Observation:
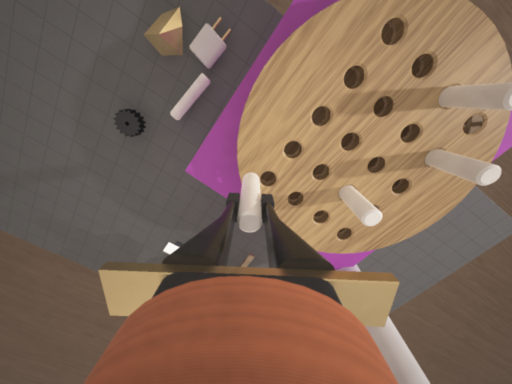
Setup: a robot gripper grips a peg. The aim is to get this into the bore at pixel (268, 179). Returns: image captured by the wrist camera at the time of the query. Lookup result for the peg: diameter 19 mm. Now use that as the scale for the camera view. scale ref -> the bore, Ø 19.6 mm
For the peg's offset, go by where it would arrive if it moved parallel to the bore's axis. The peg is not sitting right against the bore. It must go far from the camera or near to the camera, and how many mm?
Far from the camera, by 5 mm.
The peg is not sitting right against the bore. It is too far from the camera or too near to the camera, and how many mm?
Too near to the camera, by 5 mm.
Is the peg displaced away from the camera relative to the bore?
No
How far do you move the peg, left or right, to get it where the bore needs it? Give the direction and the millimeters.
20 mm right
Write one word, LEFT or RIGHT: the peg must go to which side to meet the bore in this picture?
RIGHT
